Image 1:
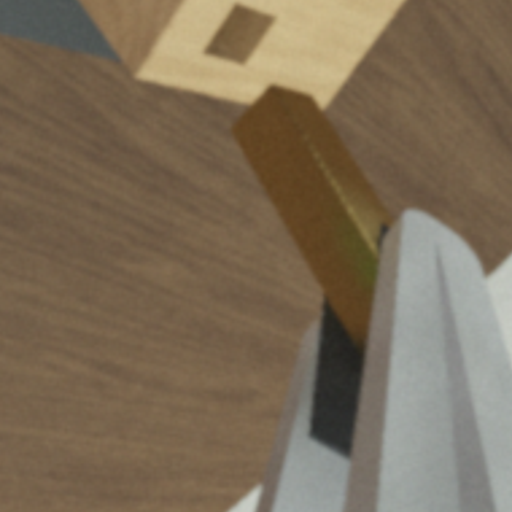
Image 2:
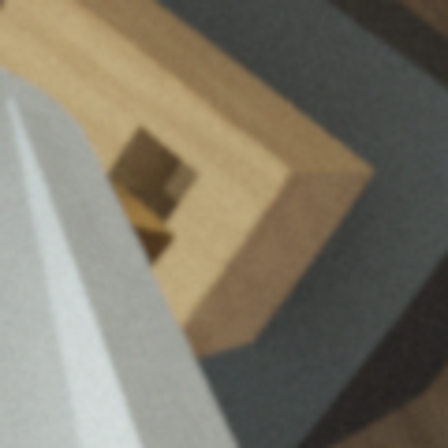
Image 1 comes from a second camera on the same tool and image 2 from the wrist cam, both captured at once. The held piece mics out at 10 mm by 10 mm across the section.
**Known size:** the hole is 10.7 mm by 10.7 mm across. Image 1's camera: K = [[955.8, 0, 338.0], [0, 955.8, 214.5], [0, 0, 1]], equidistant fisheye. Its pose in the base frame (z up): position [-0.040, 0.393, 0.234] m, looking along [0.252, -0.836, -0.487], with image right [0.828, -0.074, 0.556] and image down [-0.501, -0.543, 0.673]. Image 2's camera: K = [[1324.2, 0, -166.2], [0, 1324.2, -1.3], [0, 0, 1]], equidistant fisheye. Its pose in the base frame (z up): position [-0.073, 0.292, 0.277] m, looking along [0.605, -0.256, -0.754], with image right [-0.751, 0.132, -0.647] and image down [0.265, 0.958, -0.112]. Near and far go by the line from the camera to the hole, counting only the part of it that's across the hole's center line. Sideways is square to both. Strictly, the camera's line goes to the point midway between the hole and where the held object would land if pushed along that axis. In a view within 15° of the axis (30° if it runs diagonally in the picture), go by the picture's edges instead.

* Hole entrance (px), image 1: [240, 35]
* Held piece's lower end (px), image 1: [271, 112]
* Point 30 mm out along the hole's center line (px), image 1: [338, 147]
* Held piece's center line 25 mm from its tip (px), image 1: [354, 247]
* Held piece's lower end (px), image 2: [116, 243]
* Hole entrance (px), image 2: [146, 182]
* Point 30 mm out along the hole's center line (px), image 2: [19, 183]
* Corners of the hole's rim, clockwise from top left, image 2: [139, 123], [200, 174], [153, 242], [95, 190]
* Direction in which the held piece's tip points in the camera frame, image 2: [0.58, 0.23, 0.78]
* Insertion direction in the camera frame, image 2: [0.65, 0.11, 0.75]
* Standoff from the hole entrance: 24.0 mm
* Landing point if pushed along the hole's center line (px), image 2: [207, 234]
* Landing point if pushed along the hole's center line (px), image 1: [195, 21]
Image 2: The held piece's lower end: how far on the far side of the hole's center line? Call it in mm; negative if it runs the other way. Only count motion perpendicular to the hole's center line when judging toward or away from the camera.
-8.1
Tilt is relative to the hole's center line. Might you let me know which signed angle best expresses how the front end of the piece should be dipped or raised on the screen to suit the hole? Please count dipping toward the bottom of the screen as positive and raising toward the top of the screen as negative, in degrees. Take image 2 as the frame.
-6°
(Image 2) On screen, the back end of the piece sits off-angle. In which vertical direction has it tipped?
Up
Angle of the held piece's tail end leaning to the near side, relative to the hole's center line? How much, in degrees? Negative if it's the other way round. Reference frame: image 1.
-3
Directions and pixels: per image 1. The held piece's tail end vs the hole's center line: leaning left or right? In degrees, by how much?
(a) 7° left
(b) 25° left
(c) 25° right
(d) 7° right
a
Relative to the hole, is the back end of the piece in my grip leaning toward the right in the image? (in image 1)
No
